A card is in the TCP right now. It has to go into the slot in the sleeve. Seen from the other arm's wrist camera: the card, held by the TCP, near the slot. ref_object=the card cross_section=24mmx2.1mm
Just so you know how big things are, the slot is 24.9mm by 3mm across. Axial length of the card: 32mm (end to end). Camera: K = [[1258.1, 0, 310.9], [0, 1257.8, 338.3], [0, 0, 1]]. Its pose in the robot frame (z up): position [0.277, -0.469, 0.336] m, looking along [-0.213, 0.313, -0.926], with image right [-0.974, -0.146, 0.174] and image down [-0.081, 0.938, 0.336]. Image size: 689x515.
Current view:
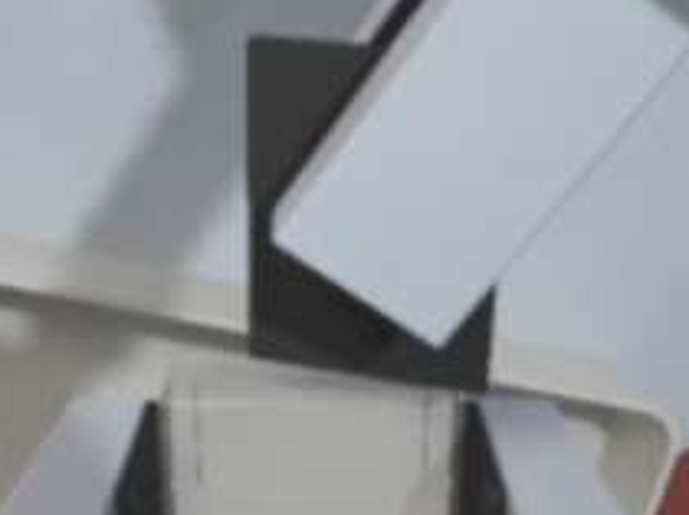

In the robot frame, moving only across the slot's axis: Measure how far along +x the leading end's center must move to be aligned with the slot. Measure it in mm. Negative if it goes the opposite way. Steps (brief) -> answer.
Move right ≈ -5.6 mm, along [-0.97, -0.14, 0.20]
Move to the far side ≈ 9.2 mm, along [-0.19, -0.08, -0.98]
x: -5.6 × -0.97 + 9.2 × -0.19 = 3.7 mm
Answer: 3.7
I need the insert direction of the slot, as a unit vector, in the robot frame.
[-0.16, 0.99, -0.05]
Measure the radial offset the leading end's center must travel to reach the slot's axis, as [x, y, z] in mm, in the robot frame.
[3.7, 0.1, -10.1]
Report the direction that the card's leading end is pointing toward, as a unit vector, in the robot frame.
[-0.15, 0.99, -0.09]
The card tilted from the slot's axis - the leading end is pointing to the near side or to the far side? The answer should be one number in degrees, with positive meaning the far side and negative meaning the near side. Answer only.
2
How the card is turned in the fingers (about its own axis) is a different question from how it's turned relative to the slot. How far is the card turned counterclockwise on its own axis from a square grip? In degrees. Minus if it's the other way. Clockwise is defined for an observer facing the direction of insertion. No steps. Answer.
-18
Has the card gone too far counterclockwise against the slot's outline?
No
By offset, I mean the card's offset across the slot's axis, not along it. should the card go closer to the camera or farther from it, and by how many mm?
farther from the camera, 9.2 mm
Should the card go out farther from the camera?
Yes
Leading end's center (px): (366, 373)
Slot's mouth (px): (311, 382)
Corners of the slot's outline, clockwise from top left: (196, 376), (426, 376), (428, 388), (193, 388)
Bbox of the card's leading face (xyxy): [247, 351, 488, 396]
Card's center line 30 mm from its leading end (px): (377, 69)
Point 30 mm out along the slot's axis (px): (311, 103)
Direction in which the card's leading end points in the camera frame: [-0.02, 0.91, 0.42]
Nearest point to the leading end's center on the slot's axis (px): (311, 336)
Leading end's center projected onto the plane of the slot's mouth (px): (365, 421)
